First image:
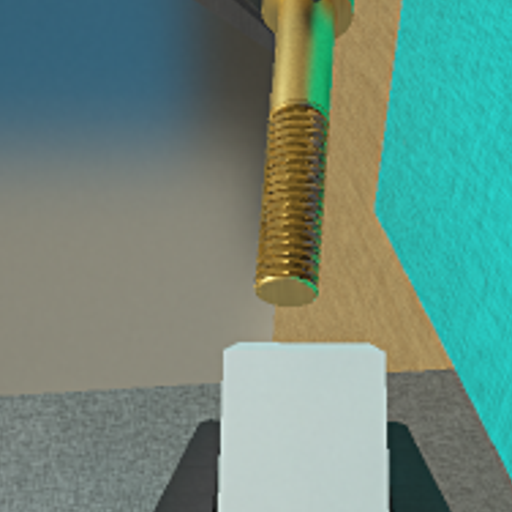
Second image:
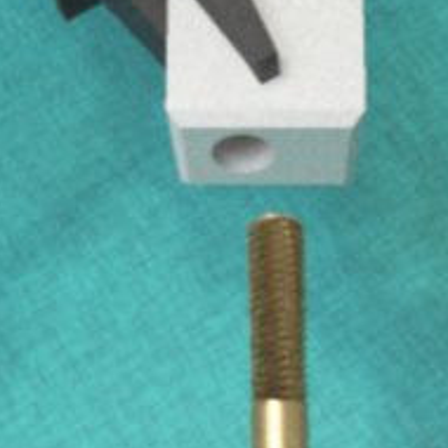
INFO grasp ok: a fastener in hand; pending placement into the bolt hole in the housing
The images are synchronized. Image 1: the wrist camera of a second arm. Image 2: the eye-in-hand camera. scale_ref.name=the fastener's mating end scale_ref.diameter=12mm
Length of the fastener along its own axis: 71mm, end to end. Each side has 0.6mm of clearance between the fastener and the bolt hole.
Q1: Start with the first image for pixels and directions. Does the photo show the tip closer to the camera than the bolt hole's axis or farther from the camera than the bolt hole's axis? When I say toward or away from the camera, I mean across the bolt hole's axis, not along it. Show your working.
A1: The first image: tip at (286, 294), bolt hole at (295, 370)
The second image: tip at (276, 227), bolt hole at (243, 153)
Let g be the gap along the axis, d the offset away from the first image's camera, and s the offset to the right in the first image
s ≈ -1.8 mm
In the first image it looks 13.7 mm out along the axis: 0.94 g - 0.35 d = 13.7
In the second image it looks 6.7 mm across the axis (right is positive): 1.0 d + 0.04 s = 6.7
Solving: g = 17.1 mm, d = 6.8 mm
So: Farther

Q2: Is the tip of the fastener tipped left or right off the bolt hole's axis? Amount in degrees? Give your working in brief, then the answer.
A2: Tip at (286, 294)
50 mm back along its center line: (303, 65)
If it were straight, that would be at (289, 62)
The difference has a component of 14.3 px right
At about 5.06 px/mm, that's 14.3 / 5.06 = 2.8 mm
Its rear end leans asin(2.8 / 50) = 3° that way, so its tip points left
So: 3 degrees left
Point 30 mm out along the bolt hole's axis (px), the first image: (297, 212)
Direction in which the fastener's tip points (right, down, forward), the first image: [-0.07, 0.94, -0.34]
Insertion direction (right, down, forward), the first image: [-0.01, 0.94, -0.33]
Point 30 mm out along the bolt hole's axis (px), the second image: (242, 291)
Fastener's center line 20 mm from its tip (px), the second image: (277, 323)
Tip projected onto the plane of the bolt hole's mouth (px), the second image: (275, 148)
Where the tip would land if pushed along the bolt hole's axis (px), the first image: (284, 384)
